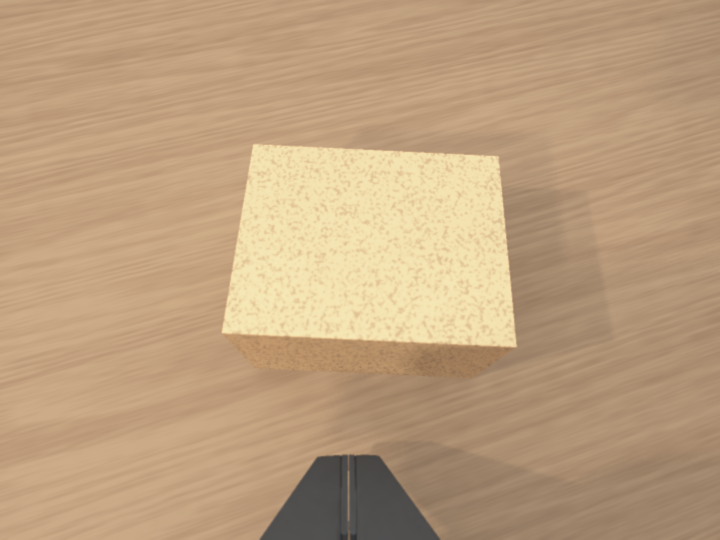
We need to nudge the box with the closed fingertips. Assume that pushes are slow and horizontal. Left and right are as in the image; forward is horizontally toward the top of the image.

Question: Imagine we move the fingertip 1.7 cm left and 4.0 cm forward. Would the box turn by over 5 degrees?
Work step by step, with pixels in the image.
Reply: The push goes from (348, 460) to (291, 310).
In the image, it goes mostly up.
The center of mass is at (369, 268). Projected to the push's height, it's at (368, 277).
The push's line passes left of the center of mass.
Pushing up, left of the center of mass, turns it clockwise.
Answer: Yes.

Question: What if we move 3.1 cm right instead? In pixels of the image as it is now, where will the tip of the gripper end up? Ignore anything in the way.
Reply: (469, 460)

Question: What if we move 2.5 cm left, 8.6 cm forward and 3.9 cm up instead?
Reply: (252, 85)

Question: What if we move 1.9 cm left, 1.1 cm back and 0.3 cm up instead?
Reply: (266, 508)

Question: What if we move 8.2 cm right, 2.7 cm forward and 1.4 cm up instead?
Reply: (669, 343)
